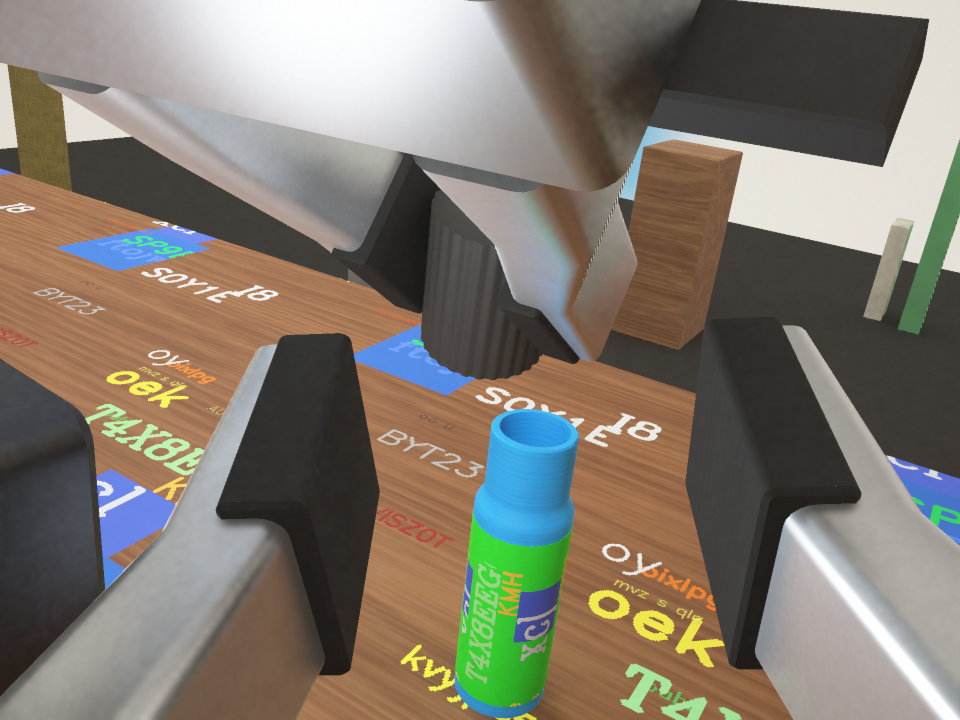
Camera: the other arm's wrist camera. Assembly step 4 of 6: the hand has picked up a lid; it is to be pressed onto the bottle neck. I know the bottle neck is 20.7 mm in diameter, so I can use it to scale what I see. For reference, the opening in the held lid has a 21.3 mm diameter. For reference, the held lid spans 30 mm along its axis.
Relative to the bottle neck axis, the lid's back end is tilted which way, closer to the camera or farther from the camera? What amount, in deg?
closer, 17 deg
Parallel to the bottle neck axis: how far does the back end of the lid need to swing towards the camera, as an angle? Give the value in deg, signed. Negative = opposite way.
-17
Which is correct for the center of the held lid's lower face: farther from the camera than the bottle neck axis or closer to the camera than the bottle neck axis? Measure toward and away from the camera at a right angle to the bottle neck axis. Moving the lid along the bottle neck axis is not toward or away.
closer
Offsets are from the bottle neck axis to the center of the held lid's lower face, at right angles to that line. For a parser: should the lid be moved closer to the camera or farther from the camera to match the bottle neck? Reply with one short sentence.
It should be moved farther from the camera.
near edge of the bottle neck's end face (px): x=534, y=449
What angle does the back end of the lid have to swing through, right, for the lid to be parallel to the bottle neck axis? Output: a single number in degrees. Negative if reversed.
-3
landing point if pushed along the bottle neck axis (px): x=470, y=451
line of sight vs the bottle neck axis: 62 deg
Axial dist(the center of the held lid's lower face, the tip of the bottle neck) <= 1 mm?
no
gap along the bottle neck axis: 26.9 mm
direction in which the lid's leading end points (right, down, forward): [-0.11, 0.75, 0.65]
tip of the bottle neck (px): x=535, y=428
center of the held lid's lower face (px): x=482, y=337
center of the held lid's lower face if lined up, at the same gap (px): x=550, y=322
